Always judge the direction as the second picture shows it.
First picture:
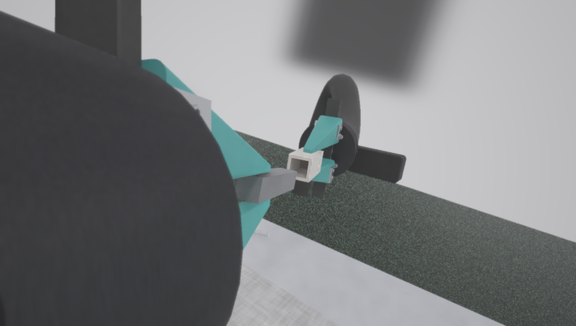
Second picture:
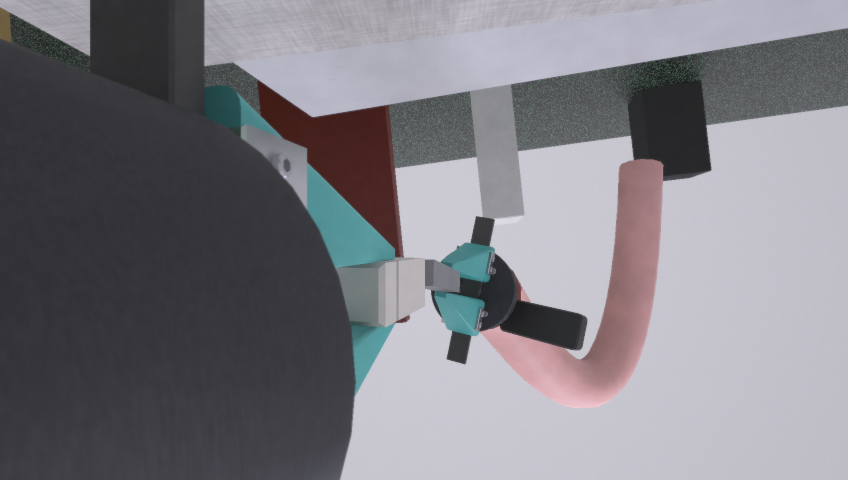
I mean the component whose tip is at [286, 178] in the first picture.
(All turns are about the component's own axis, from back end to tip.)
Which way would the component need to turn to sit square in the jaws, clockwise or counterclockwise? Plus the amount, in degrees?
clockwise, 10.6°
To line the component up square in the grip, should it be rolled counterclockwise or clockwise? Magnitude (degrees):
clockwise, 10.6°
